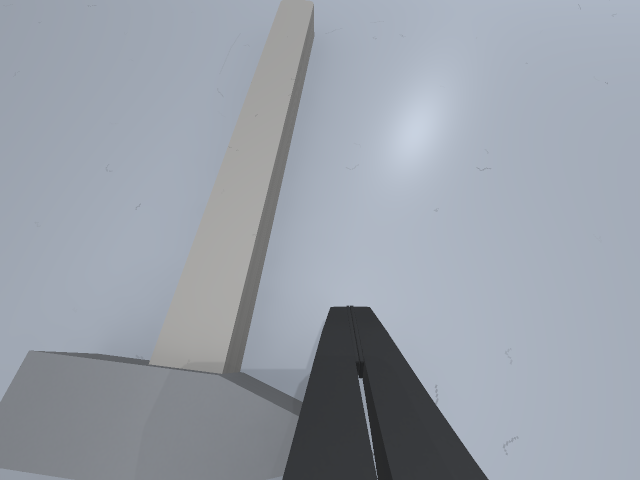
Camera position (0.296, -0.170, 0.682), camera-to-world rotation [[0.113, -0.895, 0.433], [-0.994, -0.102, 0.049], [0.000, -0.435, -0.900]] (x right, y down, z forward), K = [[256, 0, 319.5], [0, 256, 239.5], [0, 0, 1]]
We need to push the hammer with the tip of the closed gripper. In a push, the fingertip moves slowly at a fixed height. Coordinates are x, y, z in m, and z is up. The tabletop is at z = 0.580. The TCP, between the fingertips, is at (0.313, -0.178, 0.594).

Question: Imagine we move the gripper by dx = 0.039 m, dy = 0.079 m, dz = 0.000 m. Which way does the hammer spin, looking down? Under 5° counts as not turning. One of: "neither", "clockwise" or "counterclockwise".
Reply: counterclockwise
